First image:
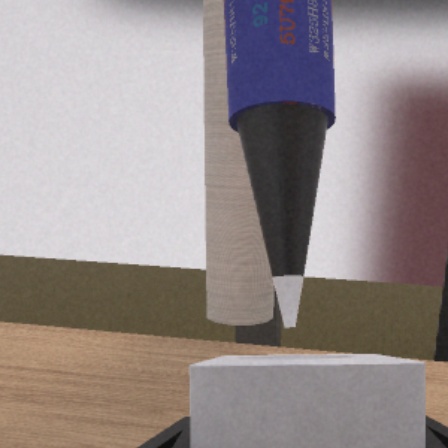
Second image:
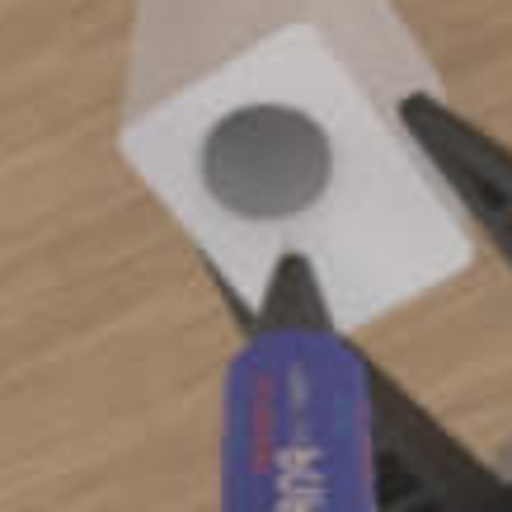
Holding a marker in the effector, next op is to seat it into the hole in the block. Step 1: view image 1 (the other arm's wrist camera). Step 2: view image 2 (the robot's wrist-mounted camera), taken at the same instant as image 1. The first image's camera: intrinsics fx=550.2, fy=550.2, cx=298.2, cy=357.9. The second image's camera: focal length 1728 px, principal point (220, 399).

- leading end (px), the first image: (290, 327)
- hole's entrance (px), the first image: (295, 357)
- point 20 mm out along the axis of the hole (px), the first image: (293, 242)
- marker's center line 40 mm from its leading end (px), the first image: (280, 72)
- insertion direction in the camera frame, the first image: [0.01, 1.00, 0.03]
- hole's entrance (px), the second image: (266, 169)
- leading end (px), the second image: (292, 233)
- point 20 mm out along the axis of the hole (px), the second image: (266, 249)
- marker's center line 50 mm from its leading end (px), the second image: (296, 486)
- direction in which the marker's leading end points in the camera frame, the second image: [0.02, -0.63, 0.77]
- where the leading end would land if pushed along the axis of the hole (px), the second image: (291, 213)
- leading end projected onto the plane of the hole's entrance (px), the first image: (290, 358)
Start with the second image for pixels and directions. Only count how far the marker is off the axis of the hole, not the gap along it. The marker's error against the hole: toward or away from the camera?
Away
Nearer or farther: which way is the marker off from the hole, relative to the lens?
Farther
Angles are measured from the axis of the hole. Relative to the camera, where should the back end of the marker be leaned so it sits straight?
Toward the camera
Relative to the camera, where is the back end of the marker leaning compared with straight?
Away from the camera
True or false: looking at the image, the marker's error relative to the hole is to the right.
True
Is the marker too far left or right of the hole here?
right
